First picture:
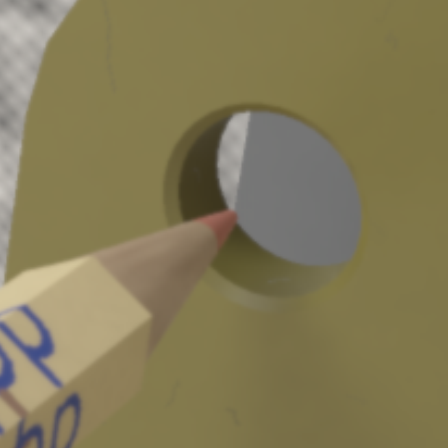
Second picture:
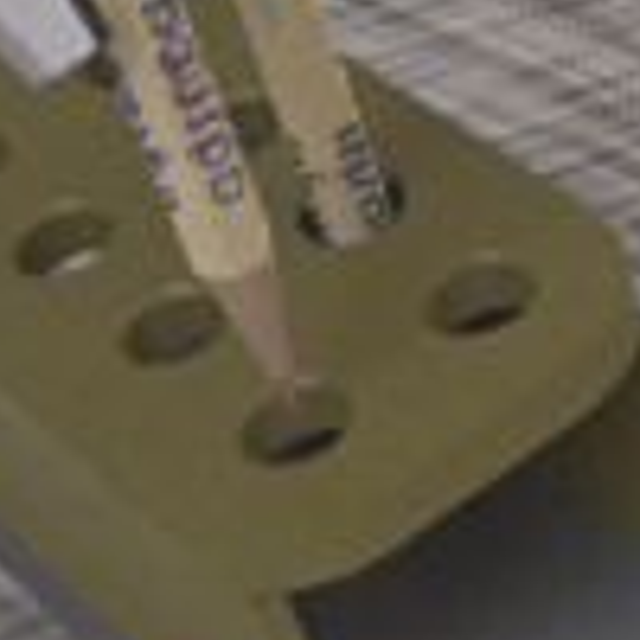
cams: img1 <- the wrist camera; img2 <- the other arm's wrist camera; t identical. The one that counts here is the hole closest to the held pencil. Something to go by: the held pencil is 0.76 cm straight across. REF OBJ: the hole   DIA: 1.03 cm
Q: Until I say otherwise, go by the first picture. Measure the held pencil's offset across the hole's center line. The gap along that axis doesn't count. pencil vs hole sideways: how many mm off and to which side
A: 1.0 mm, left
